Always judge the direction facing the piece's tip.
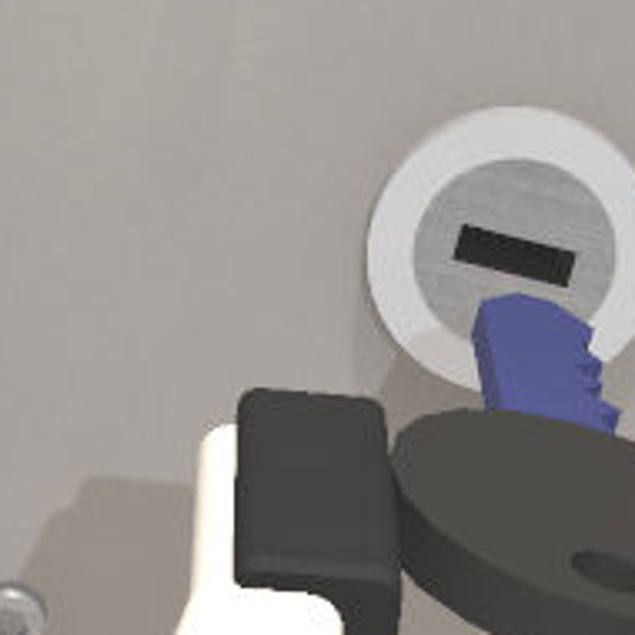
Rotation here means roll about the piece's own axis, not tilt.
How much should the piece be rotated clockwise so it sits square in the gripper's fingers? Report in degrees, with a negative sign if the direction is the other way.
9.7
